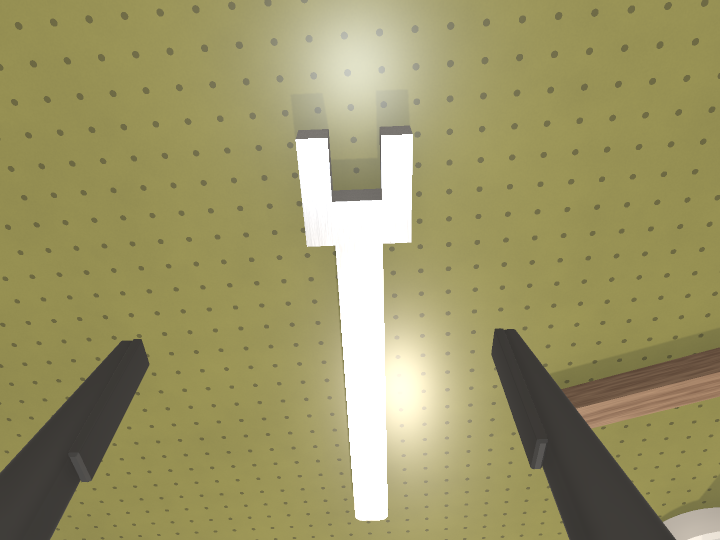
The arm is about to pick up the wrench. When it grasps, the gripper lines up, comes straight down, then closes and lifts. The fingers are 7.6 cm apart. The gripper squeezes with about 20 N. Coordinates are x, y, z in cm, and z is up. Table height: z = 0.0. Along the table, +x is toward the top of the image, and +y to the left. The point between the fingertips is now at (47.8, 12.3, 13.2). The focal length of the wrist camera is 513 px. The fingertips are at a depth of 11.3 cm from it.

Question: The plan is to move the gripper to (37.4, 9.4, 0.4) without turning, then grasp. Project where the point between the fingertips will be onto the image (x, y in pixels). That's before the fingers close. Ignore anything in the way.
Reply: (393, 341)

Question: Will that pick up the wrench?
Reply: Yes.
